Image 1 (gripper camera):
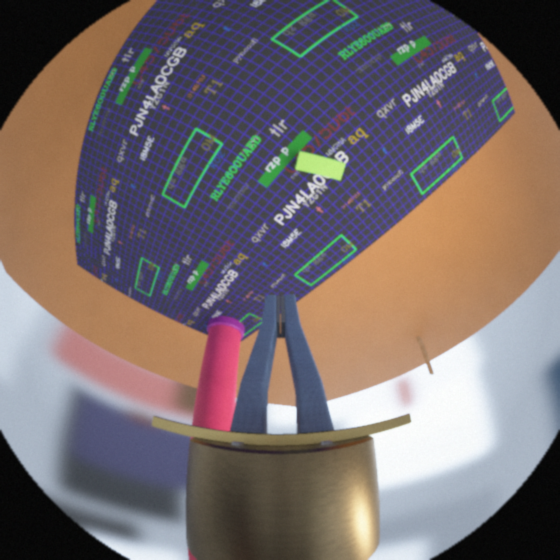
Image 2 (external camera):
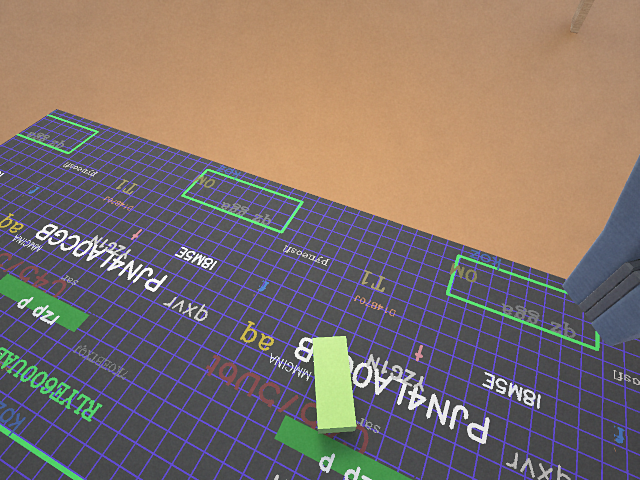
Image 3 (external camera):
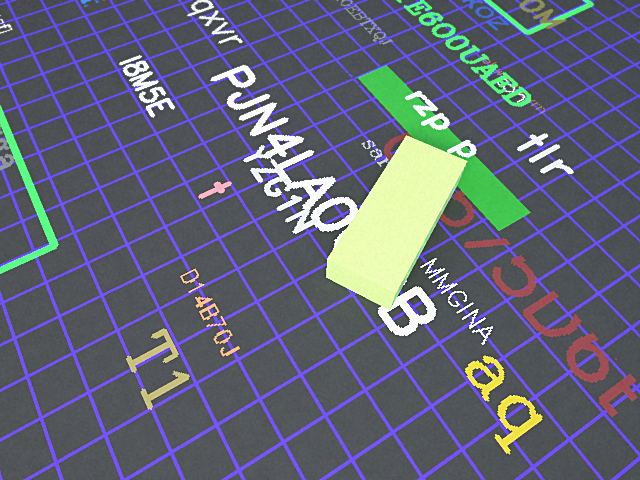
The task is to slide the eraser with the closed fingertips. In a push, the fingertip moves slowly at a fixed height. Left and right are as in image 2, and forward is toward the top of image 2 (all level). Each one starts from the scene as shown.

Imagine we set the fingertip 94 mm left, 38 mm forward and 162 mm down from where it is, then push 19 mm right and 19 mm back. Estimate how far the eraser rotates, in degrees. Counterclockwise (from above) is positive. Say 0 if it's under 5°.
16

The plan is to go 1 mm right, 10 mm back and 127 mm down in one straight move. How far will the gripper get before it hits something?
All the way

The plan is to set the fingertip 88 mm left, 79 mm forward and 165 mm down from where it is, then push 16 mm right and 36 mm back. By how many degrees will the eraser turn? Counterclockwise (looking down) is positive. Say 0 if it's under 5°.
0

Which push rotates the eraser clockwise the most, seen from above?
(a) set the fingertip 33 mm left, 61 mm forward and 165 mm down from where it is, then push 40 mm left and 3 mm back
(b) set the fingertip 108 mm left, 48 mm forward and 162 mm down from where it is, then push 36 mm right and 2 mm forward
(b)
